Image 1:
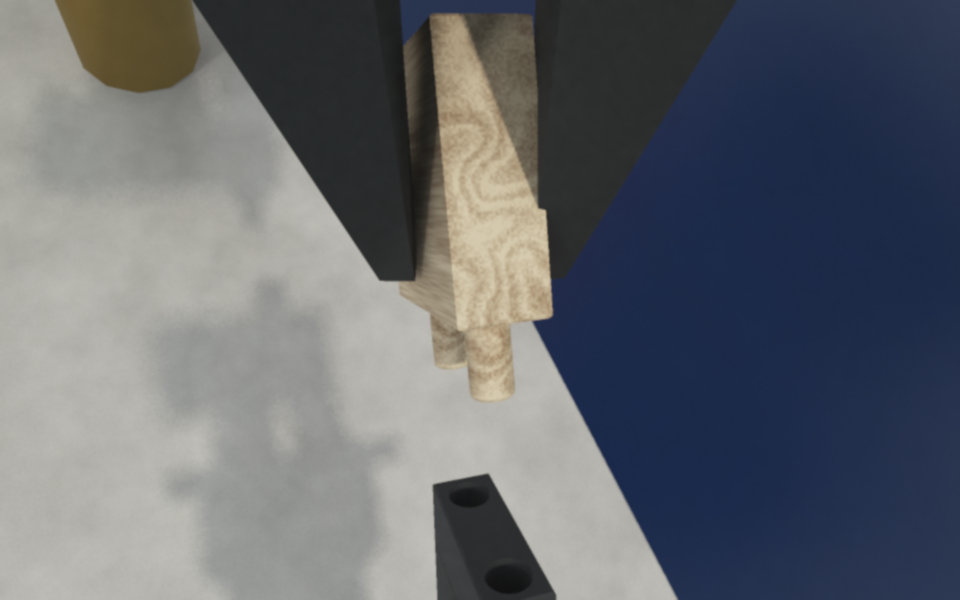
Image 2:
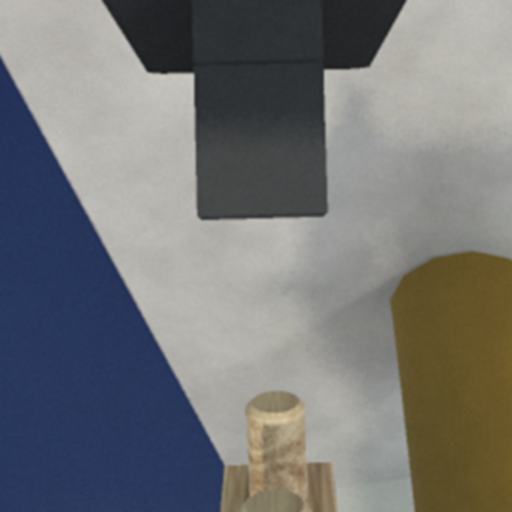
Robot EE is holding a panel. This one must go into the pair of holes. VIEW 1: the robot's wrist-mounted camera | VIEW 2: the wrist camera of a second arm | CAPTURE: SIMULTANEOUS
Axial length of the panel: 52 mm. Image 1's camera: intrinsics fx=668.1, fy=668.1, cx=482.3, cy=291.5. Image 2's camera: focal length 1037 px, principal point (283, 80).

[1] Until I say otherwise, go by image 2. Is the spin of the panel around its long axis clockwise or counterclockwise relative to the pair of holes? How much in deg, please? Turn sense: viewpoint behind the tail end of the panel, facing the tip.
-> counterclockwise, 1°
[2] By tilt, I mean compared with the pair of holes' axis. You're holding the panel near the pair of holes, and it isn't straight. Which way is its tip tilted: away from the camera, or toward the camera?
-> toward
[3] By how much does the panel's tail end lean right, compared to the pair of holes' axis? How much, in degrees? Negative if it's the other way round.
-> 1
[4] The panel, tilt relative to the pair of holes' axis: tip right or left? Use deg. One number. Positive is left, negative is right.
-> 1
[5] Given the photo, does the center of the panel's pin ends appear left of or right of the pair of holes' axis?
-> right
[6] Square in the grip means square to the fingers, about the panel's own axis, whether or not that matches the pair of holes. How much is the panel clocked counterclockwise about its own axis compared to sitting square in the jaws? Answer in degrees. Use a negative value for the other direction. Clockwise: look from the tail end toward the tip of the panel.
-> 17
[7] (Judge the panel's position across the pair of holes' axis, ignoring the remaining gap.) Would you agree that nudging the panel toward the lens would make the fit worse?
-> No
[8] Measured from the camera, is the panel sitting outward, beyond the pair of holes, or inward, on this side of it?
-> Outward
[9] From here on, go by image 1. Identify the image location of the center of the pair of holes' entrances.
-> (487, 531)
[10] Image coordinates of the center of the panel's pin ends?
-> (471, 379)
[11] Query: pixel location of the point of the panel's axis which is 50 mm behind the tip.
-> (443, 61)
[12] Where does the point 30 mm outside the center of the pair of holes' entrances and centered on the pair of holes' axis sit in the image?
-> (485, 370)
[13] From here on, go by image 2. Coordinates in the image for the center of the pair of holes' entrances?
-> (262, 205)
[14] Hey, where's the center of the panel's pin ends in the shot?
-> (275, 448)
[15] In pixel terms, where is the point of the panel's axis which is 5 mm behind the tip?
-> (276, 492)
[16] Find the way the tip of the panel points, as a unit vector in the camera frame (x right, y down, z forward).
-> [-0.03, -0.99, -0.16]
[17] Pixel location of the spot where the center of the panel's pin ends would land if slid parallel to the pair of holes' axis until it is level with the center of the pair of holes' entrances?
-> (268, 201)
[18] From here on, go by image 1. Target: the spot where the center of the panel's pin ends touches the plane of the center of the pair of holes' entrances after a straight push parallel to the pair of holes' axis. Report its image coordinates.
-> (473, 511)
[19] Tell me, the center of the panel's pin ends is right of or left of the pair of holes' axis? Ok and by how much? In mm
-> left, 2.3 mm
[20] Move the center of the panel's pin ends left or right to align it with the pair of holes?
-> right
